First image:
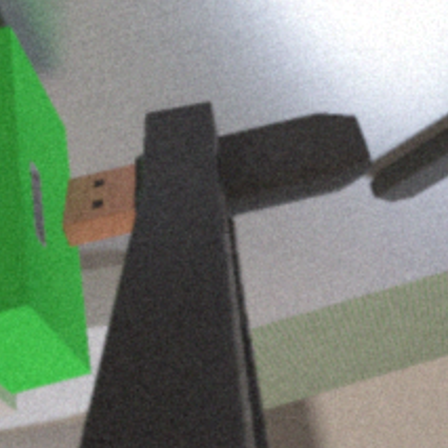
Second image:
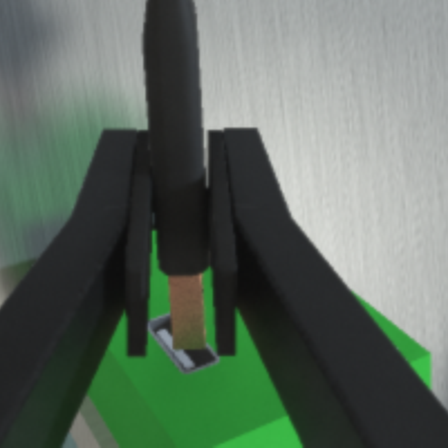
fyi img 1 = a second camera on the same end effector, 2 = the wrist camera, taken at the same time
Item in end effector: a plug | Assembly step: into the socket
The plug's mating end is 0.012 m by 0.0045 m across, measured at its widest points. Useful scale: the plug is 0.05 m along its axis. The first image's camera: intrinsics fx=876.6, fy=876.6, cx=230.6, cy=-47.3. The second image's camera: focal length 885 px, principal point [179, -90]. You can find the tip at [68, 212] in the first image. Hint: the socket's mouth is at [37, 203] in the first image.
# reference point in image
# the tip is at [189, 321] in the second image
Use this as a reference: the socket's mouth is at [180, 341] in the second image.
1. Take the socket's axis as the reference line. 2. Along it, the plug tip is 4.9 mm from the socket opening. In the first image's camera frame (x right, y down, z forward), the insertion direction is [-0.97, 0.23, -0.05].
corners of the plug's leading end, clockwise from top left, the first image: [67, 178], [75, 199], [69, 248], [60, 226]
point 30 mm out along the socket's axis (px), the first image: [213, 158]
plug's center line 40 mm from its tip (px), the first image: [305, 155]
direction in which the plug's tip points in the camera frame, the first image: [-0.97, 0.23, 0.01]
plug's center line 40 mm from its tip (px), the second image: [172, 52]
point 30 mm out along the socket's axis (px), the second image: [173, 144]
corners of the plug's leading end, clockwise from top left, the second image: [173, 294], [203, 293], [206, 349], [172, 351]
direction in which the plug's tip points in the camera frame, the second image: [0.06, 0.98, 0.21]
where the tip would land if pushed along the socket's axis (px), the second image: [190, 352]
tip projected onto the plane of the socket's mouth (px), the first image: [39, 219]

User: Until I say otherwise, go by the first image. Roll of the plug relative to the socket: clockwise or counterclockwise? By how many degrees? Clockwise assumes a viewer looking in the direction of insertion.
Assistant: clockwise, 27 degrees

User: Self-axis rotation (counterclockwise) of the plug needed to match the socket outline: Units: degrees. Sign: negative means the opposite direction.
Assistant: 27

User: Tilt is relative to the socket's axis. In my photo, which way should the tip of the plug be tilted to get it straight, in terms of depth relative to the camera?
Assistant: Toward the camera

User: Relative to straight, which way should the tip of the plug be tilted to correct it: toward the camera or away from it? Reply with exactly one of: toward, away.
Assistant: toward

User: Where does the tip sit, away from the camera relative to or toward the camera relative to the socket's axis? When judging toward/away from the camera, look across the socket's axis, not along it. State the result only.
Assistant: toward

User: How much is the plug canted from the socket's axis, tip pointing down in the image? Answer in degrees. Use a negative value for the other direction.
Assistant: -1

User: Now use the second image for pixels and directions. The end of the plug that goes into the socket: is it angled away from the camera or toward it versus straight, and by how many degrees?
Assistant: Away from the camera, 3°

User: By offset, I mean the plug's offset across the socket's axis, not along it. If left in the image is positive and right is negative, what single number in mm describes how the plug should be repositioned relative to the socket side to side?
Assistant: +1 mm

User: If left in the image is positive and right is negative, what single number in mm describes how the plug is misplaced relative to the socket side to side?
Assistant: -1 mm
